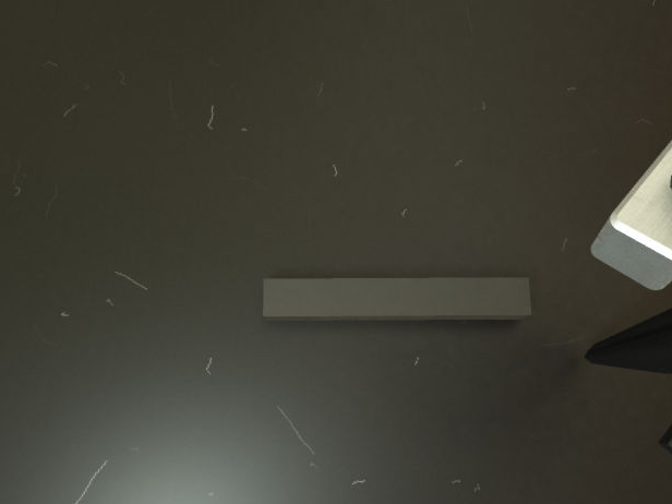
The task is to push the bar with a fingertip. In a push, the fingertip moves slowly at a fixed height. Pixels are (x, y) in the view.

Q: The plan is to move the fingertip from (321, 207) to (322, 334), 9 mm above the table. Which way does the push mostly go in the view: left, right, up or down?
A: down

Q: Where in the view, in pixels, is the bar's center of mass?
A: (394, 299)

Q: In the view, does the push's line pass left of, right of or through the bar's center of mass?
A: Left of it

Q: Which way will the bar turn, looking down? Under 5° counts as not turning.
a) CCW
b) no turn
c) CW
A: a
